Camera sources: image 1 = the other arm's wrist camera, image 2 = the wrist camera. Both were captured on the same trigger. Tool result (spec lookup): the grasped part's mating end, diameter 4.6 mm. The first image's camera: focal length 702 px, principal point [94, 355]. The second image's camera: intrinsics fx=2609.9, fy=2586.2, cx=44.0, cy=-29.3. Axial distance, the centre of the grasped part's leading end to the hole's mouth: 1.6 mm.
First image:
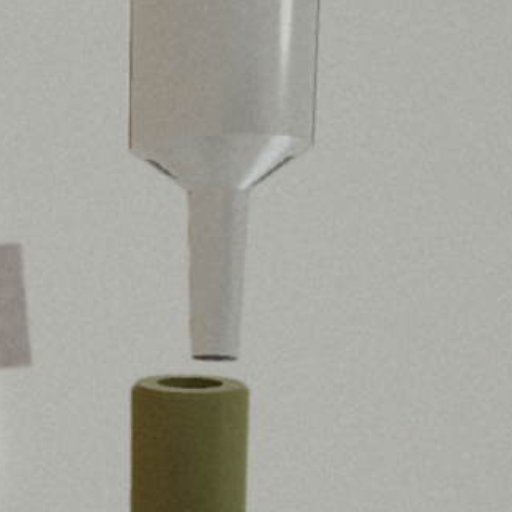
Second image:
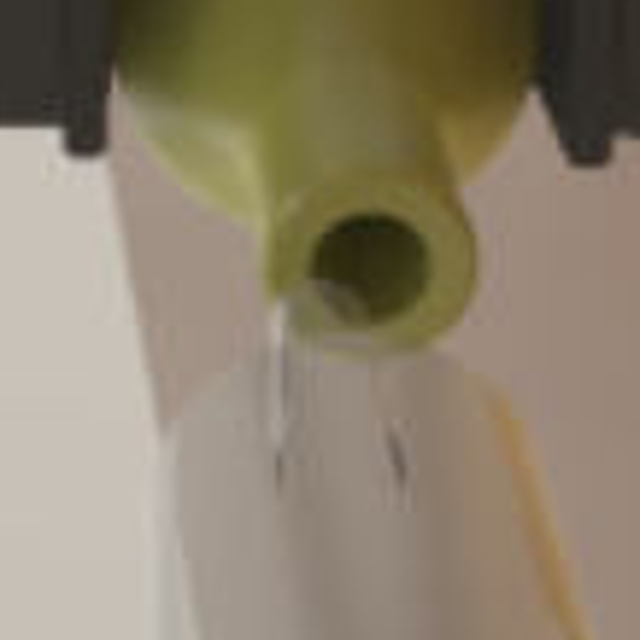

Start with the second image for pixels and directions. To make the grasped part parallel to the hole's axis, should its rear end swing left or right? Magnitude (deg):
0°

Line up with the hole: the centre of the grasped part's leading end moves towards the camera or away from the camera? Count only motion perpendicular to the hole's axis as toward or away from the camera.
Towards

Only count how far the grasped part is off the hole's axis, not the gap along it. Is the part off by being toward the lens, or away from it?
Away from the lens, 1.3 mm.

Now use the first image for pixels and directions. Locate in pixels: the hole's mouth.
[189, 382]

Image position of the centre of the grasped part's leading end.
[214, 358]

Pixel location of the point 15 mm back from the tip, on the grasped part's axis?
[219, 158]

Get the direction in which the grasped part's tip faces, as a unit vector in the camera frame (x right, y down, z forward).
[0.00, 0.99, 0.13]

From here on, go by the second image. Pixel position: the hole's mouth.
[370, 268]

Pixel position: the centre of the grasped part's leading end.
[319, 322]

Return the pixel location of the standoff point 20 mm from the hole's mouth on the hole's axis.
[417, 509]

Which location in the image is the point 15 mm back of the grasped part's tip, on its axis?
[344, 503]

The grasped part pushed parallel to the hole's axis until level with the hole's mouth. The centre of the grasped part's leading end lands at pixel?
[317, 305]

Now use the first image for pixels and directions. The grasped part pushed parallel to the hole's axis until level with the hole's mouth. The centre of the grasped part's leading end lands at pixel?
[214, 379]

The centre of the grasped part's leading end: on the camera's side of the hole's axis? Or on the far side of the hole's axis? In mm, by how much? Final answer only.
2.0 mm to the far side
